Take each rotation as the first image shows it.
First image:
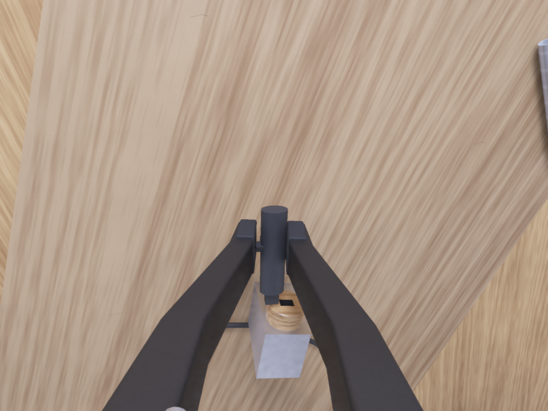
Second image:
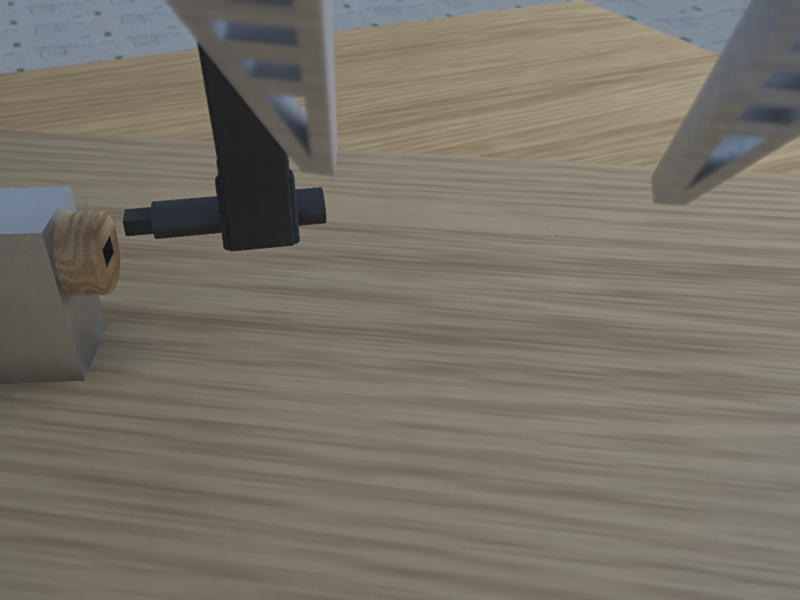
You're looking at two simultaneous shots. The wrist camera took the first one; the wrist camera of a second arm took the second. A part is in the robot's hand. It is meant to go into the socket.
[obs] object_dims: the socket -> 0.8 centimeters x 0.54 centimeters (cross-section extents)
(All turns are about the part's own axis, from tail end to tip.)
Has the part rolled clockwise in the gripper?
No
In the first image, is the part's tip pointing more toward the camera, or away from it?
Away
